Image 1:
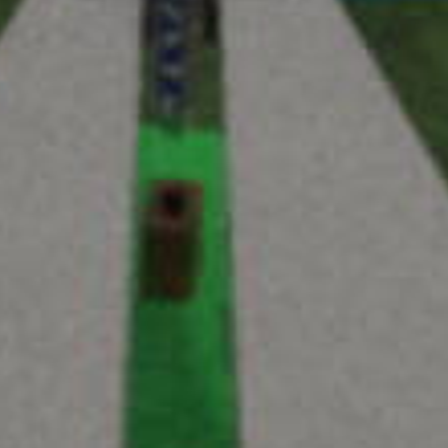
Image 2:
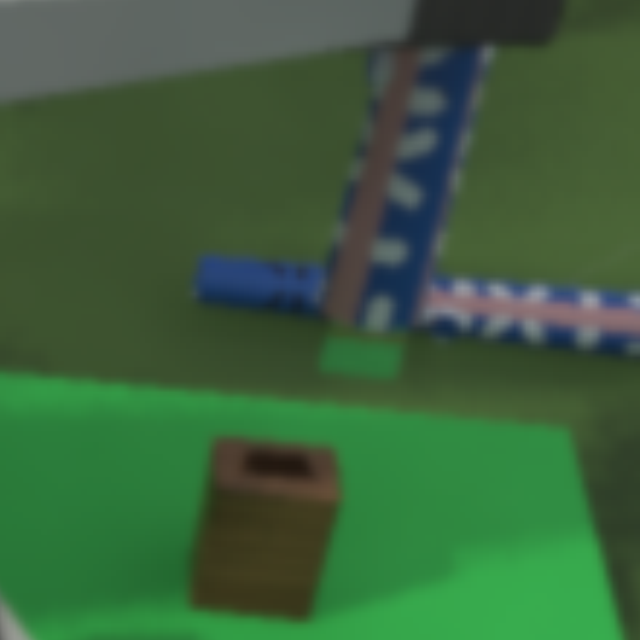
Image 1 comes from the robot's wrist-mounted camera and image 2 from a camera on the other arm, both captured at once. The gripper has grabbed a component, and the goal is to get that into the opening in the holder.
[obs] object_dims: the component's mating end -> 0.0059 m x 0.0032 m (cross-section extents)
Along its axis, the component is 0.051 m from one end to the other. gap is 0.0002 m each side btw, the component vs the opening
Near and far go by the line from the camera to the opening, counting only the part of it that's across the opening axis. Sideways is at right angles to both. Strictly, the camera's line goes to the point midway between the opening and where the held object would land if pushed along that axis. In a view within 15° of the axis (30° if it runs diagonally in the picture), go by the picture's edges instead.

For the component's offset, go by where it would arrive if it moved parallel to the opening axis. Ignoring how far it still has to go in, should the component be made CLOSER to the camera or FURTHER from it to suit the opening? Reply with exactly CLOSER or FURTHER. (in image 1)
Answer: CLOSER
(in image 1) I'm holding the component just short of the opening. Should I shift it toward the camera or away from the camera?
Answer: I should shift it toward the camera.
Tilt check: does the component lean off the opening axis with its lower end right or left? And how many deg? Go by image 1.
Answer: 1° left
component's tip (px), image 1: (174, 124)
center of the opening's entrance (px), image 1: (172, 202)
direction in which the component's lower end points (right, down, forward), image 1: [-0.02, 0.86, 0.52]
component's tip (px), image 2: (355, 364)
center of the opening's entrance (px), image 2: (277, 464)
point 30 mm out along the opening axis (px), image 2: (353, 139)
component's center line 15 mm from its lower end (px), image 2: (397, 200)
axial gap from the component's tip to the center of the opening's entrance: 10.2 mm
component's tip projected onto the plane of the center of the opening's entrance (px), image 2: (329, 465)
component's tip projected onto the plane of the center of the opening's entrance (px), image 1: (174, 180)
